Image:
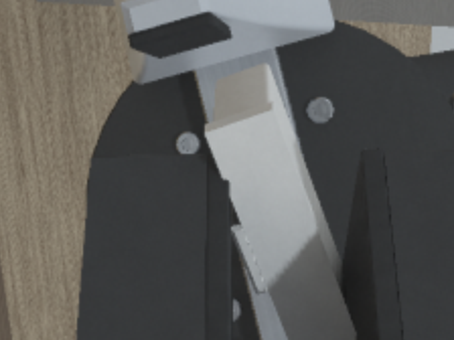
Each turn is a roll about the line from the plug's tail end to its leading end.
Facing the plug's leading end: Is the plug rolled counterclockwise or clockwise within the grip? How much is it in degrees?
clockwise, 19°

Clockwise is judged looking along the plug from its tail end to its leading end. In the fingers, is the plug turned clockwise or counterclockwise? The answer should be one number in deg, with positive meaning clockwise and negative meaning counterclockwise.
-19

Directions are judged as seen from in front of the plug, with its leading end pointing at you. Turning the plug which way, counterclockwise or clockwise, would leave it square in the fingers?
counterclockwise

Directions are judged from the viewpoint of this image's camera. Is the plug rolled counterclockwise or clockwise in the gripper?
counterclockwise
